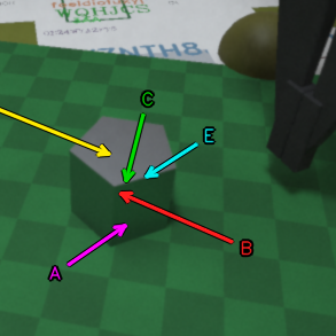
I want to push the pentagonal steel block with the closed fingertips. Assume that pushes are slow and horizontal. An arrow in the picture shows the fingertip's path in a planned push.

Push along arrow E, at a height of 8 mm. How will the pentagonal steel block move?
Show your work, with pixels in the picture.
The push goes from [196, 144] to [146, 176].
In the picture, it goes mostly left.
The center of mass is at [122, 179]. Projected to the push's height, it's at [121, 193].
The push's line passes through the center of mass.
Pushing left, through the center of mass, slides it with almost no turn.
Answer: It slides along with almost no turn.
